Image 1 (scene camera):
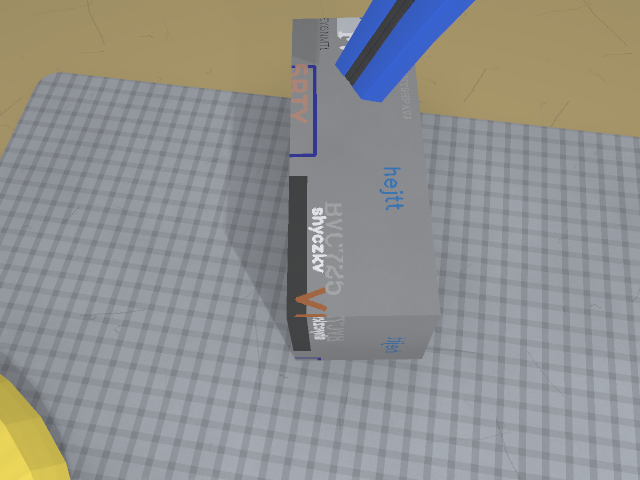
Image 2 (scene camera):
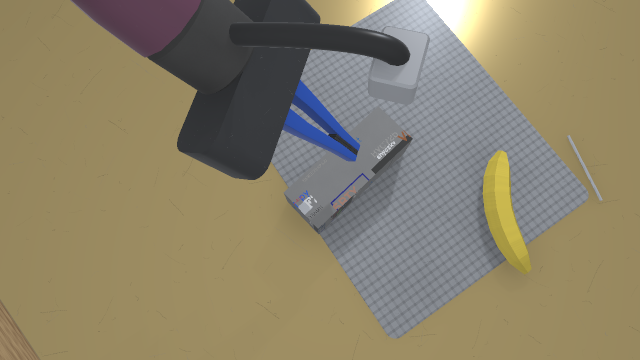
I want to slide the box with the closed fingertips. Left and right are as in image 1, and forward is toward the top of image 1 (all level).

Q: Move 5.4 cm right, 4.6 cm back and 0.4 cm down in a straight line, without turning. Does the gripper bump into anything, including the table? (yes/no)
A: no
